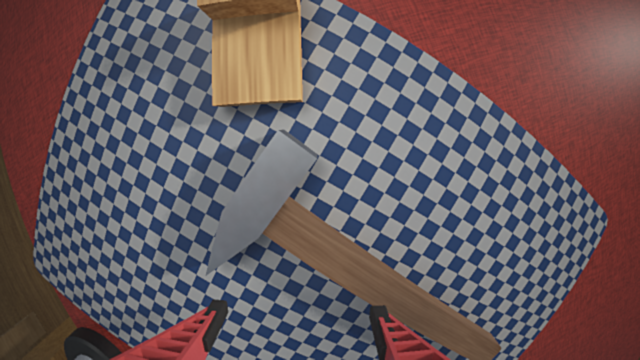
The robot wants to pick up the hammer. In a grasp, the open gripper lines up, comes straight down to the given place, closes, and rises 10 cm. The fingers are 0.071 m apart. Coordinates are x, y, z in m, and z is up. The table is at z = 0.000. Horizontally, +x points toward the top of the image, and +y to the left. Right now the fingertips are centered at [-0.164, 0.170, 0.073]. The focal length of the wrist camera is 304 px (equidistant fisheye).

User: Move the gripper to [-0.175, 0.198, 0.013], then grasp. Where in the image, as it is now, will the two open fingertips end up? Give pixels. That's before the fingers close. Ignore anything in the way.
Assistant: [216, 270] and [316, 275]

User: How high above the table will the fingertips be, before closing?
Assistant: 0.013 m

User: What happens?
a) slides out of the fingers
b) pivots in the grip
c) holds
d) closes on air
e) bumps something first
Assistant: e

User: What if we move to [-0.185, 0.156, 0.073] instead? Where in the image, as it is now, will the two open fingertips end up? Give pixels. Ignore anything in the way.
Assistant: [258, 340] and [392, 342]

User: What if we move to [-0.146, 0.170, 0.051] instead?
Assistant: [235, 259] and [365, 263]

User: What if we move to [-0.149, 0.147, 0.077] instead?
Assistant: [270, 288] and [420, 287]
